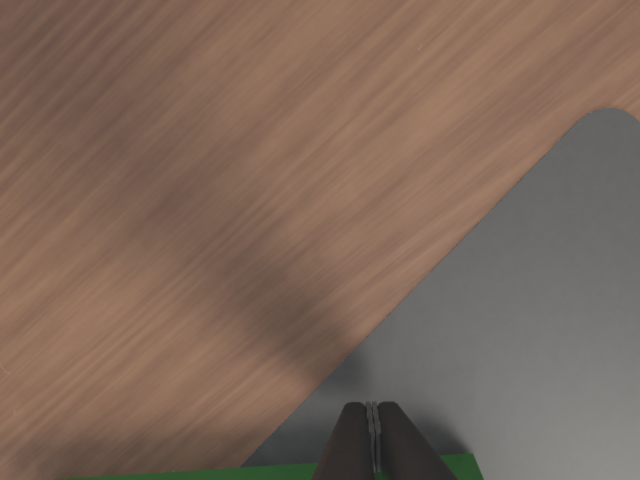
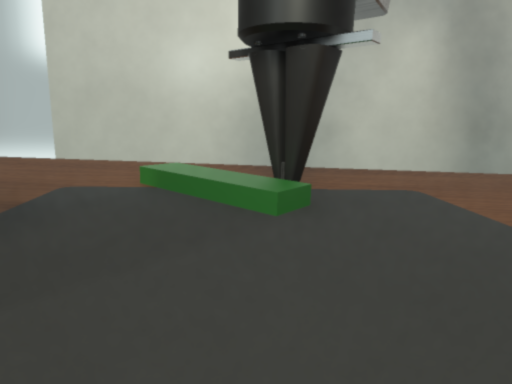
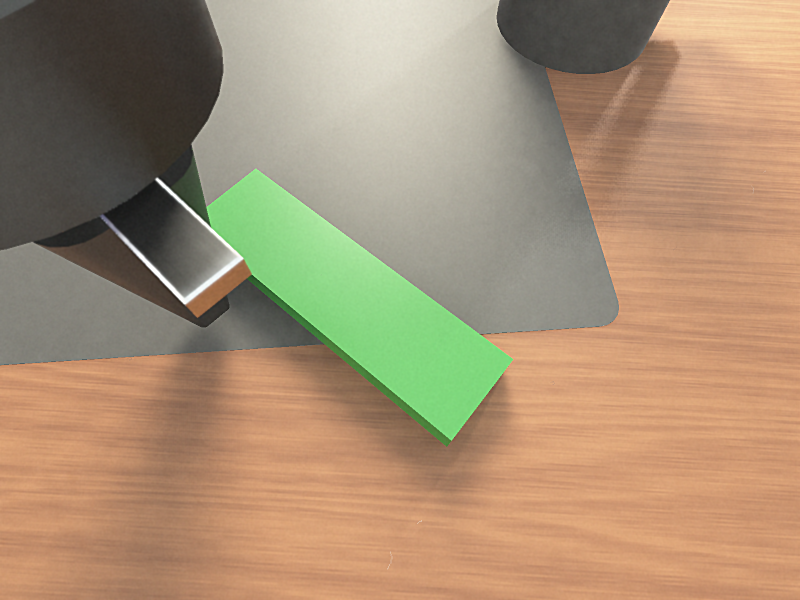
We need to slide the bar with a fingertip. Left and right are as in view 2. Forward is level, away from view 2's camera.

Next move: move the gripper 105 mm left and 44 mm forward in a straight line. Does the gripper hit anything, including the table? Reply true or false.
true
